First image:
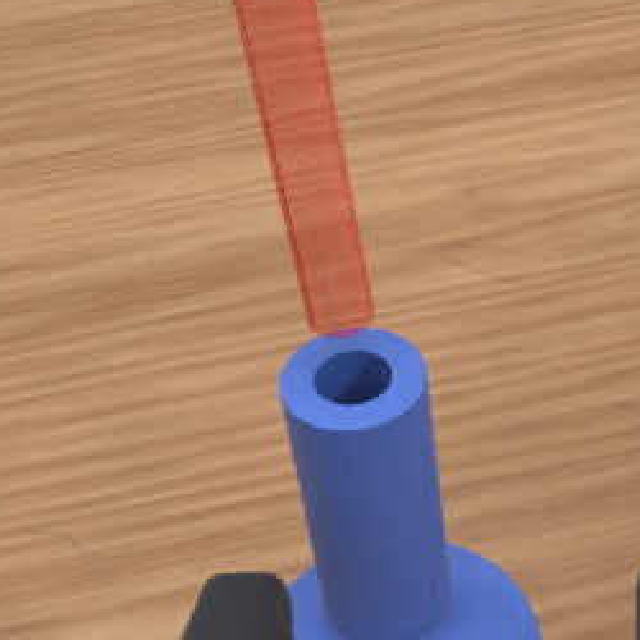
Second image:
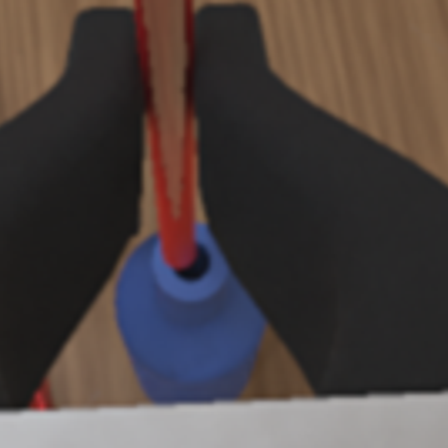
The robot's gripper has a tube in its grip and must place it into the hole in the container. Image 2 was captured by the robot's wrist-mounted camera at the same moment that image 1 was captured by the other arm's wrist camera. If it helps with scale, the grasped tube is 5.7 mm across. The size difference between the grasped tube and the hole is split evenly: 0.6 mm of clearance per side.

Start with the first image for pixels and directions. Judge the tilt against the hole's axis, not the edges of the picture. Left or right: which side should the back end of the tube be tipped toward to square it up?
Right
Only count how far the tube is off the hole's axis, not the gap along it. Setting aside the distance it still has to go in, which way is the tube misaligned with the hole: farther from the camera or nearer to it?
Nearer
